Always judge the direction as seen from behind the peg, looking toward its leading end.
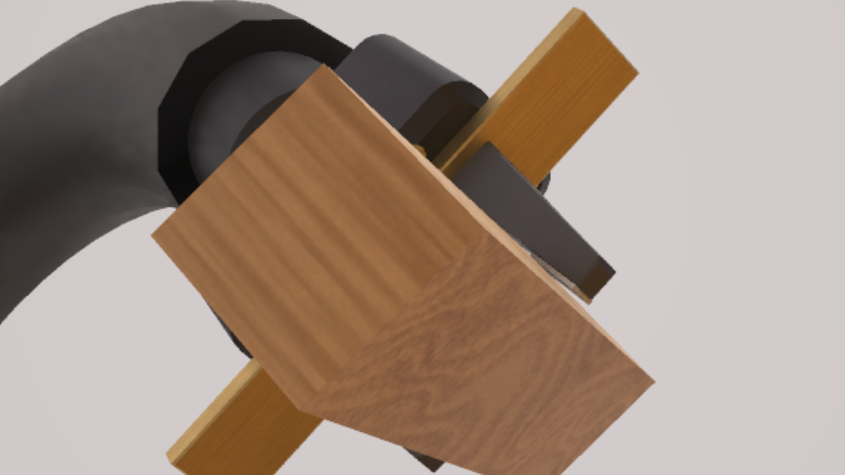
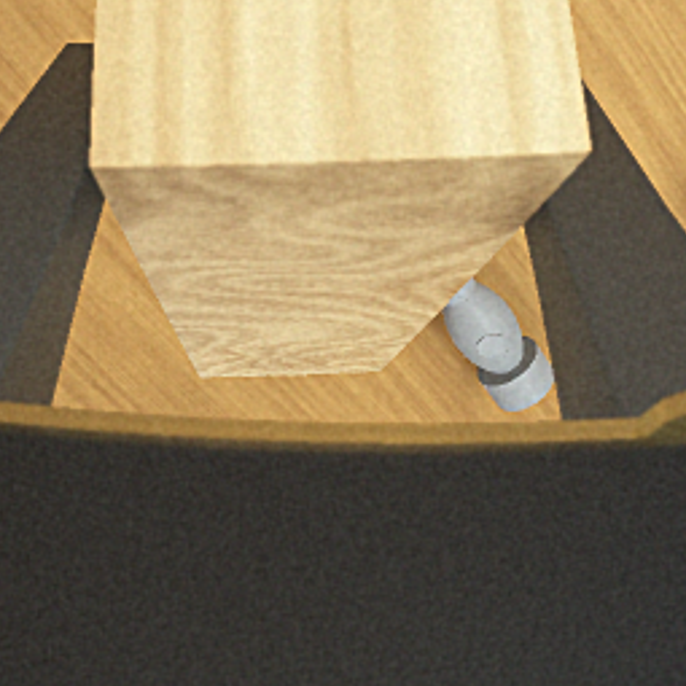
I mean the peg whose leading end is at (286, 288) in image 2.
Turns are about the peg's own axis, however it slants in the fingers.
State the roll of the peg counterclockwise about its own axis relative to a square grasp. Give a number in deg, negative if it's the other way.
4

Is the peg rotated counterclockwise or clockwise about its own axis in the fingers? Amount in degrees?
counterclockwise, 4°
